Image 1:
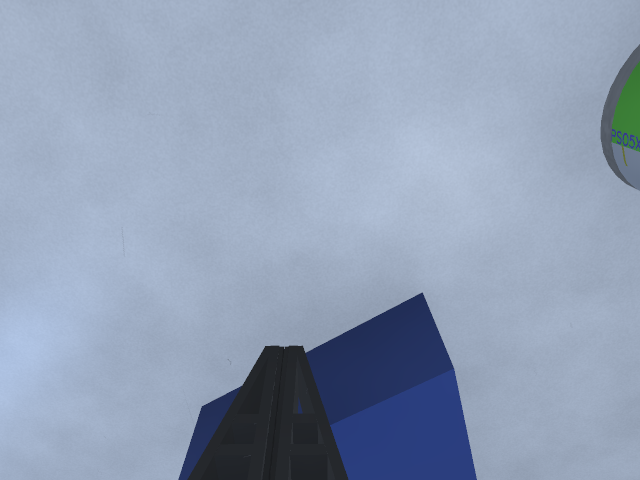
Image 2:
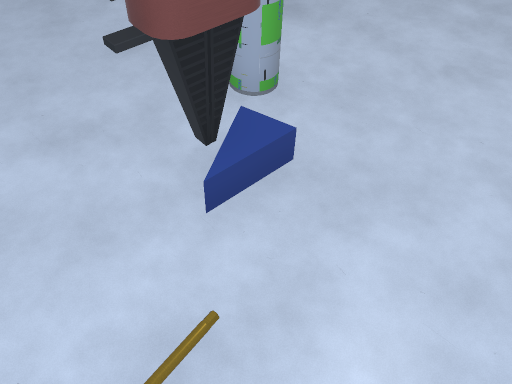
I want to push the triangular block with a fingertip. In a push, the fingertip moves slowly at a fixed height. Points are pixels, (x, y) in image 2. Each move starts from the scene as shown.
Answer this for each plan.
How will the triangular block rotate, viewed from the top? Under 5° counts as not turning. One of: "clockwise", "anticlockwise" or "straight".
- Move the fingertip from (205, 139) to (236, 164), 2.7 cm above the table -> anticlockwise
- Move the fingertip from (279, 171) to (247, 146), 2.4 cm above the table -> straight
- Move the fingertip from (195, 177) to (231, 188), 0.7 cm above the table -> anticlockwise
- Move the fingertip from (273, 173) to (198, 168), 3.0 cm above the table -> clockwise
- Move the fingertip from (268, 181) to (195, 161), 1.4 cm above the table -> clockwise
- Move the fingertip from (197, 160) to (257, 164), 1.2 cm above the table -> anticlockwise
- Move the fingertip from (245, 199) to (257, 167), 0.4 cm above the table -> straight
